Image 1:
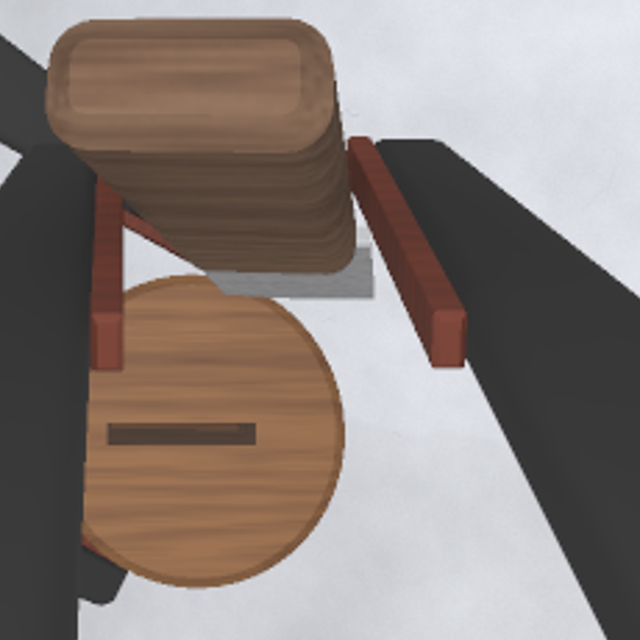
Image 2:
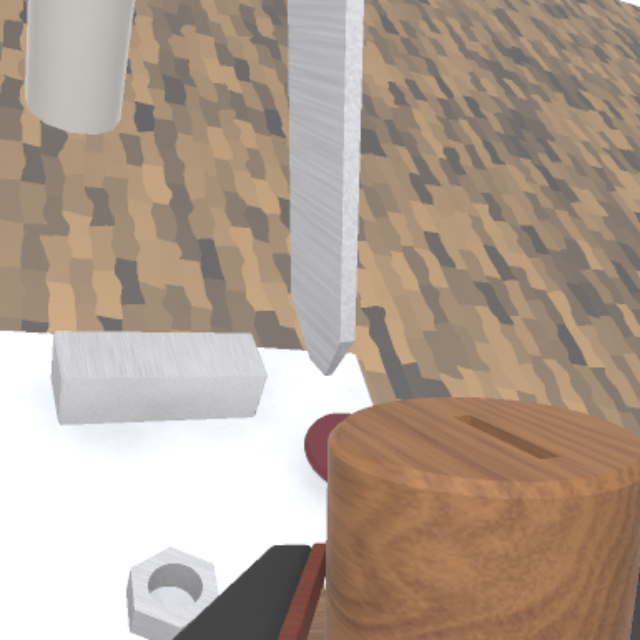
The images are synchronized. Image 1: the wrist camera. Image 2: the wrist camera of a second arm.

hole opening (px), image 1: (181,434)
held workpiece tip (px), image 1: (302,295)
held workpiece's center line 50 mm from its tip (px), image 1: (278,251)
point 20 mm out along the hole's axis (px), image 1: (186,444)
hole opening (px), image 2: (502,435)
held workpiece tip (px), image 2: (320,366)
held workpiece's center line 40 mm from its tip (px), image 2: (322,76)
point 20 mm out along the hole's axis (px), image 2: (513,296)
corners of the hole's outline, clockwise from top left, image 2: (452,416), (470,415), (560,456), (540,459)
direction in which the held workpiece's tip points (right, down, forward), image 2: [-0.06, 0.88, 0.47]
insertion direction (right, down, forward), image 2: [-0.05, 0.96, 0.29]
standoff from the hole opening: 7.6 mm
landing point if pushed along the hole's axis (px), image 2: (319,415)
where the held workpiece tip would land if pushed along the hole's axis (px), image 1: (296,296)
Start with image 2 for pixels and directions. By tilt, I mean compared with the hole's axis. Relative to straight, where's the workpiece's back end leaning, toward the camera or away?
It's leaning toward the camera.
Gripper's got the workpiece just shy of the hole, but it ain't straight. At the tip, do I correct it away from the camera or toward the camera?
Toward
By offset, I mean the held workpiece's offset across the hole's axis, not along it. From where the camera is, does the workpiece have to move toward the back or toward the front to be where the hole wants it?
front
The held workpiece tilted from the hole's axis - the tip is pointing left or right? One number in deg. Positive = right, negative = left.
-1
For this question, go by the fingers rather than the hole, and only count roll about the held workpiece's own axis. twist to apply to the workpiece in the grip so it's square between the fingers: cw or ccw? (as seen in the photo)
ccw
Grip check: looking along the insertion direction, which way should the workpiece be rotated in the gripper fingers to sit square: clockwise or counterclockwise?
Counterclockwise
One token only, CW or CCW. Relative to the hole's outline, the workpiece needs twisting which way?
CCW
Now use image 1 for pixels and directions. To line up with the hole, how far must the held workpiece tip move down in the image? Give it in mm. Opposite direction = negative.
21.0
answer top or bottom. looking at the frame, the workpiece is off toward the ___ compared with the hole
top
